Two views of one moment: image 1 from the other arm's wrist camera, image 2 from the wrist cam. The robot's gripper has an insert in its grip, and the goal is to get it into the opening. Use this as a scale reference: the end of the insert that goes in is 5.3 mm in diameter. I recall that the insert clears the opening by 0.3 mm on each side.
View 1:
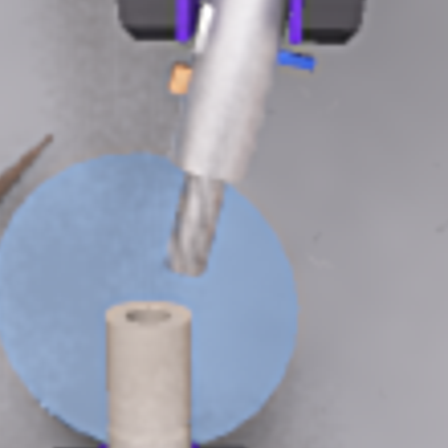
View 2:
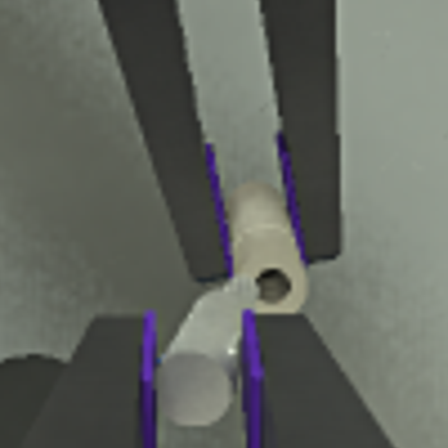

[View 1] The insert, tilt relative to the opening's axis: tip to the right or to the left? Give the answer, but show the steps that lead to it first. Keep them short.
Tip at (184,268)
30 mm back along its center line: (241,28)
If it were straight, that would be at (185,21)
The difference has a component of 55.9 px to the right
At about 8.66 px/mm, that's 55.9 / 8.66 = 6.5 mm
Its tail end leans asin(6.5 / 30) = 13° that way, so its tip points to the left
So: Left
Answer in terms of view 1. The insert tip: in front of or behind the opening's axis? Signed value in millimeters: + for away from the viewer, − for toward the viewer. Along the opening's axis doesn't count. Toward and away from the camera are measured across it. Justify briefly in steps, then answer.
View 1: tip at (184,268), opening at (148,315)
View 2: tip at (242,291), opening at (272,287)
Let g be the gap along the axis, d the offset away from view 1's camera, and s the offset to the right in view 1
s ≈ 4.6 mm
In view 1 it looks 5.8 mm out along the axis: 0.94 g + 0.35 d - 0.01 s = 5.8
In view 2 it looks -0.3 mm out along the axis: 0.33 g + 0.94 d - 0.06 s = -0.3
Solving: g = 7.2 mm, d = -2.5 mm
So: -2.5
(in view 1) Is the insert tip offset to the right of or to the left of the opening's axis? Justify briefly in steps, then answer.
Tip at (184,268), opening at (148,315)
Gap along the axis ≈ 7.2 mm
Pushed straight in, it lands at (184,322)
Its miss has a component of 36.2 px to the right
Scale that way ≈ 7.8 px/mm
Offset = 36.2 / 7.8 = 4.6 mm
So: Right
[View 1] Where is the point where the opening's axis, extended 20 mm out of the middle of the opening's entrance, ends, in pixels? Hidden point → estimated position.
(146,162)
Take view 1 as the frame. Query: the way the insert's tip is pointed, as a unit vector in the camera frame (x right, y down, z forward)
[-0.22, 0.90, 0.39]
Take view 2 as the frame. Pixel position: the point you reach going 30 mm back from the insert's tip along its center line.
(202,368)
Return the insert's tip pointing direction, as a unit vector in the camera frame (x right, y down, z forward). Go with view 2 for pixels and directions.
[0.17, -0.27, 0.95]
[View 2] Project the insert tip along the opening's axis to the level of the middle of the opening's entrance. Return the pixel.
(240,276)
